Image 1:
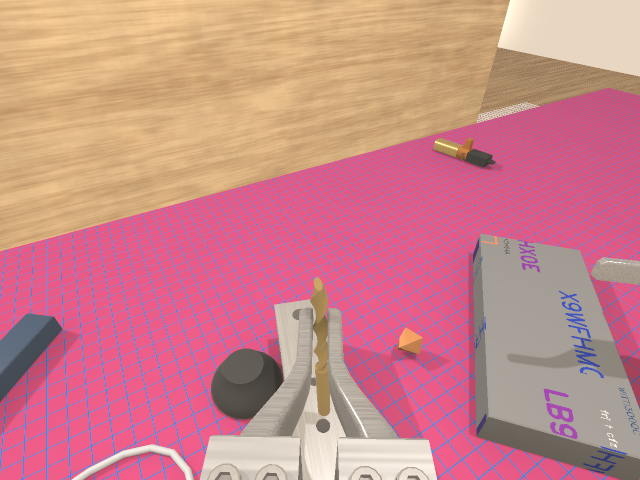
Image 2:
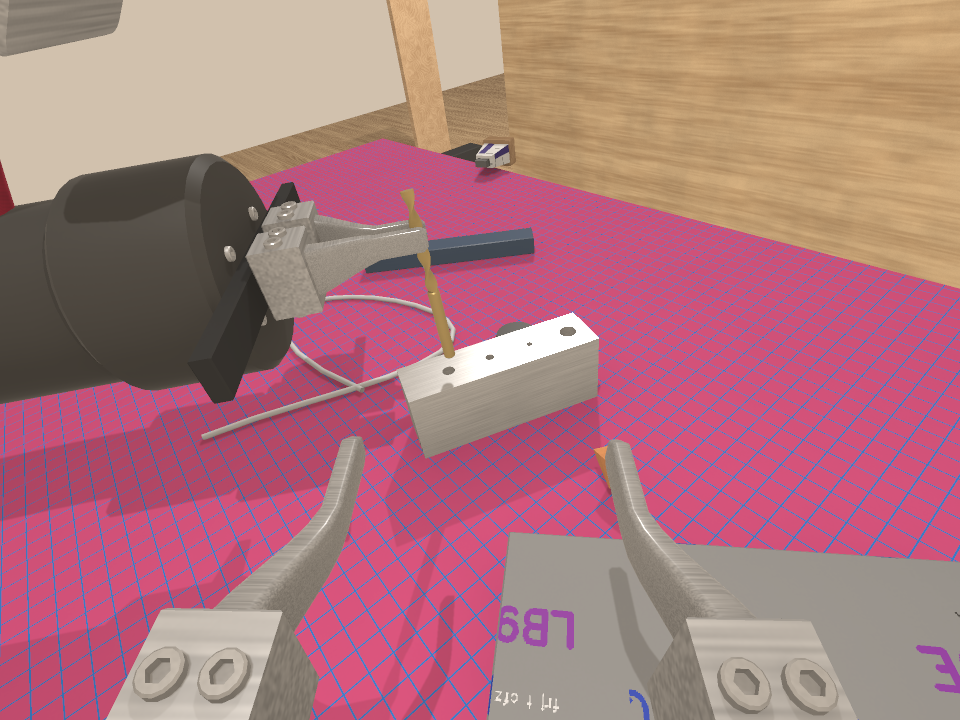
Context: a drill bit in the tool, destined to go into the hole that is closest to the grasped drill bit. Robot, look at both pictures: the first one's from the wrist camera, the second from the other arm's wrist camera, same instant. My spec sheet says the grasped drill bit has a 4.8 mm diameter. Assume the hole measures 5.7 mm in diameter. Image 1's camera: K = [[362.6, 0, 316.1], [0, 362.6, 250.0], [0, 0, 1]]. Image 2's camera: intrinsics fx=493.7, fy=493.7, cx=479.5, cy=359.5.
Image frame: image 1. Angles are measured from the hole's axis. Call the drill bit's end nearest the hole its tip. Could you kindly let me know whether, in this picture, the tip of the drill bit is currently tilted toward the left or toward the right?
The tip is tilted toward the right.
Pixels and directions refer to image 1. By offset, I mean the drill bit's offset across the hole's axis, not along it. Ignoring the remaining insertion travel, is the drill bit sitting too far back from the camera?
Yes.
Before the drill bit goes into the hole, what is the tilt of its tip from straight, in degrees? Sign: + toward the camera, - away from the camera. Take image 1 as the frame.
-2.4°
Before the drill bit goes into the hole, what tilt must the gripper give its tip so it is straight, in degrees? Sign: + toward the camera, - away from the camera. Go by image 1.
+2.4°
